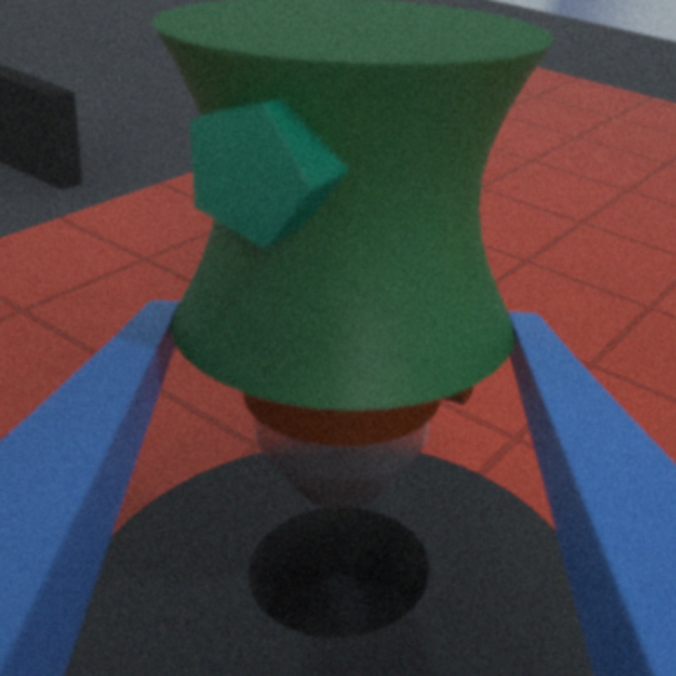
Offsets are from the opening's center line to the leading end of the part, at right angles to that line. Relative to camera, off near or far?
Far
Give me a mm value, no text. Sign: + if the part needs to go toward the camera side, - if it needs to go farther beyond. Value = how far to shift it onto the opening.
5
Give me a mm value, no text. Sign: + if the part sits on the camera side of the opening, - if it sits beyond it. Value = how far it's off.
-5
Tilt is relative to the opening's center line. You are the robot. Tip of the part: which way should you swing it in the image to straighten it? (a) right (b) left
a
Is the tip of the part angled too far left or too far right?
Too far left
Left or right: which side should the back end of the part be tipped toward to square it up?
Left
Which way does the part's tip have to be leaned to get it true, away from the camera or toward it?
Away
